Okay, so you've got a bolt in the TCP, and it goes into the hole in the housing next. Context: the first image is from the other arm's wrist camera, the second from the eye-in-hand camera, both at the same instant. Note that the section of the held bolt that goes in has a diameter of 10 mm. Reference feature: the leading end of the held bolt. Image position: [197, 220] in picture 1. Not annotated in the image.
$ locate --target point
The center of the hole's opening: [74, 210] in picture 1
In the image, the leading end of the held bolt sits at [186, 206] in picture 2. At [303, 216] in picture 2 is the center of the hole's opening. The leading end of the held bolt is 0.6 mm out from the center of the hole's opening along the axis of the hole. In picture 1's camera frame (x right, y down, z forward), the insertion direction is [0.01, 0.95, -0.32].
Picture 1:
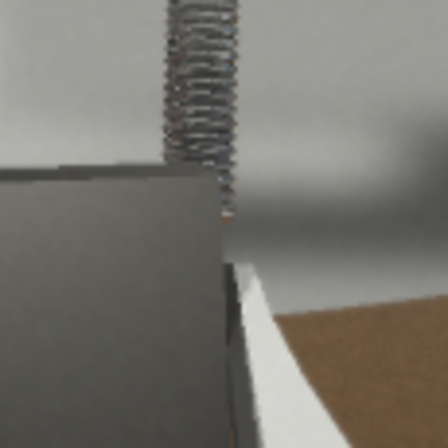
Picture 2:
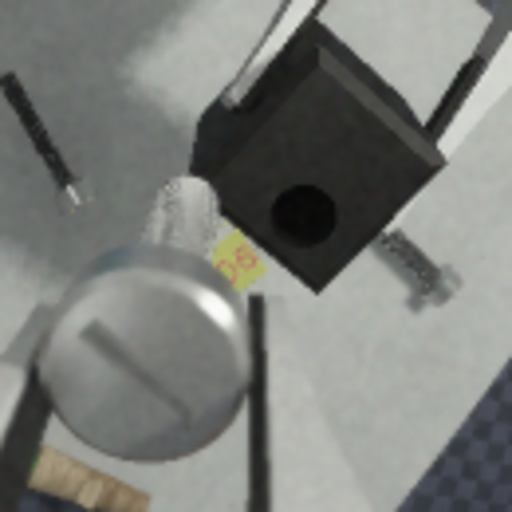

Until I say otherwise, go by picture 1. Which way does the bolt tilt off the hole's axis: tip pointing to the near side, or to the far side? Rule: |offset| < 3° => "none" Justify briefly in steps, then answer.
Tip at [197, 220]
20 mm back along its center line: [201, 67]
If it were straight, that would be at [190, 71]
The difference has a component of 4.5 px to the near side
At about 2.83 px/mm, that's 4.5 / 2.83 = 1.6 mm
Its tail end leans asin(1.6 / 20) = 5° that way, so its tip points to the far side
Final answer: Far side
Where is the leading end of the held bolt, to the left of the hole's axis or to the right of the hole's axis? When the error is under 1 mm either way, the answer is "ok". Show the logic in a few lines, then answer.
Tip at [197, 220], hole at [74, 210]
Gap along the axis ≈ 0.6 mm
Pushed straight in, it lands at [197, 224]
Its miss has a component of 122.6 px right
Scale that way ≈ 8.23 px/mm
Offset = 122.6 / 8.23 = 14.9 mm
Final answer: Right
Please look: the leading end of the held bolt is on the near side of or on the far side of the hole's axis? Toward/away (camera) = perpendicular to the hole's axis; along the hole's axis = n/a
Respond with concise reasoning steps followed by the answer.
Picture 1: tip at [197, 220], hole at [74, 210]
Picture 2: tip at [186, 206], hole at [303, 216]
Let g be the gap along the axis, d the offset away from picture 1's camera, and s the offset to the right in picture 1
s ≈ 14.9 mm
In picture 1 it looks -1.4 mm out along the axis: 0.97 g - 0.23 d + 0.02 s = -1.4
In picture 2 it looks -17.1 mm across the axis (right is positive): -0.75 d - 0.66 s = -17.1
Solving: g = 0.5 mm, d = 9.7 mm
Final answer: Far side
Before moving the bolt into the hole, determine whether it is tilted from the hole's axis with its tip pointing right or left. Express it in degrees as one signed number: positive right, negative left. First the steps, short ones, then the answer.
Tip at [197, 220]
20 mm back along its center line: [201, 67]
If it were straight, that would be at [190, 71]
The difference has a component of 9.9 px right
At about 7.54 px/mm, that's 9.9 / 7.54 = 1.3 mm
Its tail end leans asin(1.3 / 20) = 4° that way, so its tip points left
Final answer: -4
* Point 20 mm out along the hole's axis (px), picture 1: [73, 50]
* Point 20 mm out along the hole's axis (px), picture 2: [311, 268]
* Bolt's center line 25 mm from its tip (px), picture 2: [174, 253]
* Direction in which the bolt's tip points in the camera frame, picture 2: [0.05, -0.19, 0.98]
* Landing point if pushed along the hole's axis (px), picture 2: [186, 204]
